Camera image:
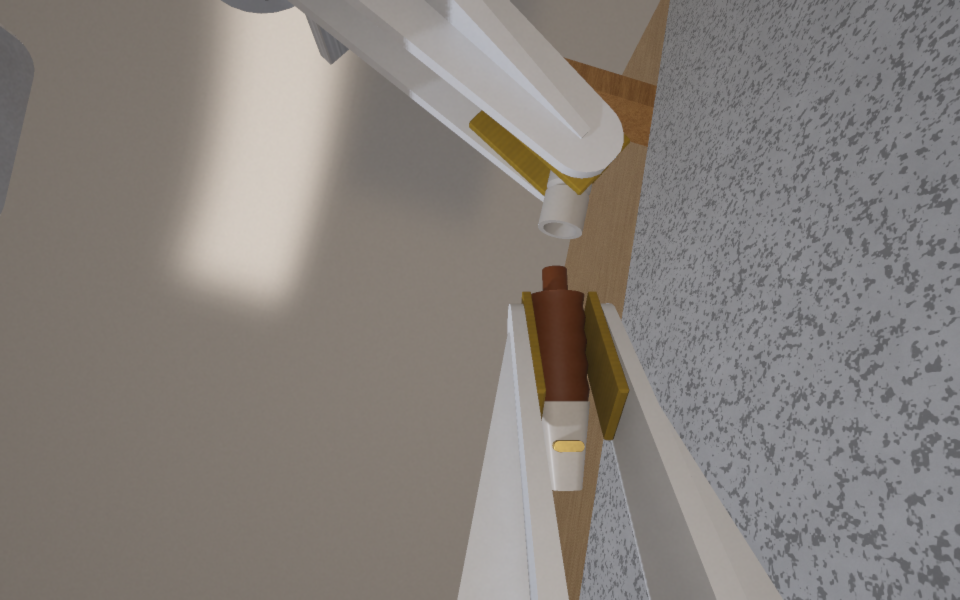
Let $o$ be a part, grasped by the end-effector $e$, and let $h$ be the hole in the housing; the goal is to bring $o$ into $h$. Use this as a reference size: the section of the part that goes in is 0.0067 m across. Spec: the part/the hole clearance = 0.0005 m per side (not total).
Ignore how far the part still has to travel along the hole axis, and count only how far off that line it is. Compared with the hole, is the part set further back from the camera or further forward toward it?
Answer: Further back
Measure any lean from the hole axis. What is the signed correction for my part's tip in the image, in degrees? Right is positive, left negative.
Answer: 14°
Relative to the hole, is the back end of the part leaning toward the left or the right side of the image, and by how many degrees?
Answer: Toward the right side, 14 degrees
